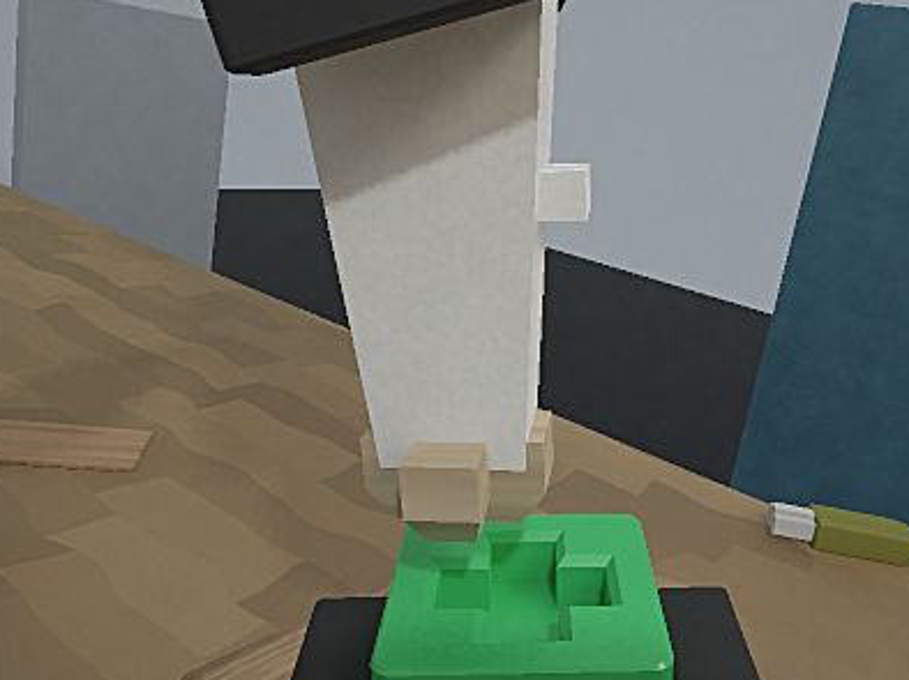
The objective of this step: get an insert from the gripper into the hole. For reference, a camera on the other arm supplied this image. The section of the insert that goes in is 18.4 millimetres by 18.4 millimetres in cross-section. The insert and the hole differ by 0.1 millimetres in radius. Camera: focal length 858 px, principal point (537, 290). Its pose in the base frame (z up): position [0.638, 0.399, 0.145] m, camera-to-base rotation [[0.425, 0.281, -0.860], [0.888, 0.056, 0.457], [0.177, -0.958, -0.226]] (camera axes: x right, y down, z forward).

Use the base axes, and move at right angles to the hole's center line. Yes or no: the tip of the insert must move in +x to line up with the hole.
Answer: Yes
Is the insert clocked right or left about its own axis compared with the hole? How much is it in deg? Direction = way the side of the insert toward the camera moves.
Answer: 8° left
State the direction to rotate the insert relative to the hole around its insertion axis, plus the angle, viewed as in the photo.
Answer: counterclockwise, 8°
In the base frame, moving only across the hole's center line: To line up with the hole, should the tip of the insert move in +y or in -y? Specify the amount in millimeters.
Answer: 5 mm +y
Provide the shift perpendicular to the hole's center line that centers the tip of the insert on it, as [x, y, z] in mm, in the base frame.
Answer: [2.3, 5.4, 1.1]
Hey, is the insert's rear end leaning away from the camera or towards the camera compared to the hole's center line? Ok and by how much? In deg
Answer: 1° towards
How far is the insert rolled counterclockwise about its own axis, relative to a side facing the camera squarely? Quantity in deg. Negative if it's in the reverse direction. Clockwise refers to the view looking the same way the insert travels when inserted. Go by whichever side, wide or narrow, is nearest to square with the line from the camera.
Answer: -14
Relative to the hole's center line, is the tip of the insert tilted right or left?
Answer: Right
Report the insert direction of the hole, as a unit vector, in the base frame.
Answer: [0.06, 0.18, -0.98]
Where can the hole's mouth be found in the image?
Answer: (522, 580)
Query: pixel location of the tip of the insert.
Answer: (464, 507)
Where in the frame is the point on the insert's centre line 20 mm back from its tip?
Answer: (451, 328)
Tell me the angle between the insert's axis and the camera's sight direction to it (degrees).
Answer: 60
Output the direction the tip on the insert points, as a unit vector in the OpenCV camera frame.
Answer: [0.04, 0.96, 0.28]
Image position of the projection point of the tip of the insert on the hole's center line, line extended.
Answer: (521, 506)
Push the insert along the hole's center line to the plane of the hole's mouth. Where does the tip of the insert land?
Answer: (467, 581)
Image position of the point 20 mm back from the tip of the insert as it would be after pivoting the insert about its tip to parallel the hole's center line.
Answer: (457, 326)
